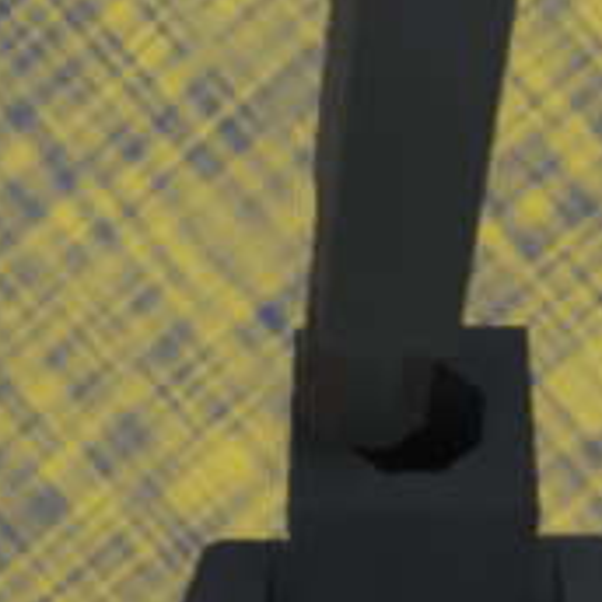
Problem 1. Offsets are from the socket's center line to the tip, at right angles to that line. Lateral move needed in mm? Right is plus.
3.1 mm
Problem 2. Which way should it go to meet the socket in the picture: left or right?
Right
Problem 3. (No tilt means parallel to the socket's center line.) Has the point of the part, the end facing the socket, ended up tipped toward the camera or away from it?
Toward the camera
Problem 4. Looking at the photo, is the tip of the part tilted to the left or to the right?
To the left.
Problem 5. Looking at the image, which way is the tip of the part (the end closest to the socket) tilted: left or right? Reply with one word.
left
